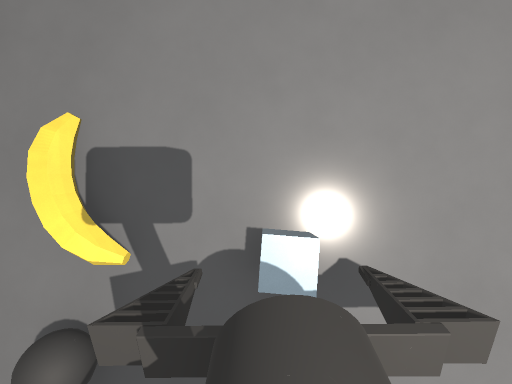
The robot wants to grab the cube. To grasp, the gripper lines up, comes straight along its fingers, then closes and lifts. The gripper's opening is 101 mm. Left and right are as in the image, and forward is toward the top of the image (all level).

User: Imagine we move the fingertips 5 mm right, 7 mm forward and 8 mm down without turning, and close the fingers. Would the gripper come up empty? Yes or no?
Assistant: No

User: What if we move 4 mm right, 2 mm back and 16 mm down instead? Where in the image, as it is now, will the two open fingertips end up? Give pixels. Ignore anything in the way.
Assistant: (212, 268) and (354, 265)

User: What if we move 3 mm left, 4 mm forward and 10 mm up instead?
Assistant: (192, 268) and (358, 266)
